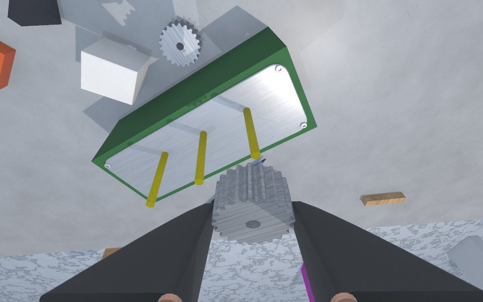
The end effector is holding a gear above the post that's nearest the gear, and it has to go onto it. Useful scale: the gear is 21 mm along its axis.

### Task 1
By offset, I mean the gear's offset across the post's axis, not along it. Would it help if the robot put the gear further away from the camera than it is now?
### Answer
Yes
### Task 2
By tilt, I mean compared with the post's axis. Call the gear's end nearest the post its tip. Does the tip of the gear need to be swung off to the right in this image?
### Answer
No.
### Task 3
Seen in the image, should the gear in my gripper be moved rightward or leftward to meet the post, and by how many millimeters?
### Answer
Rightward, 6 mm
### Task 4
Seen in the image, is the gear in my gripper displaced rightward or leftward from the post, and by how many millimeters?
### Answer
Leftward, 6 mm
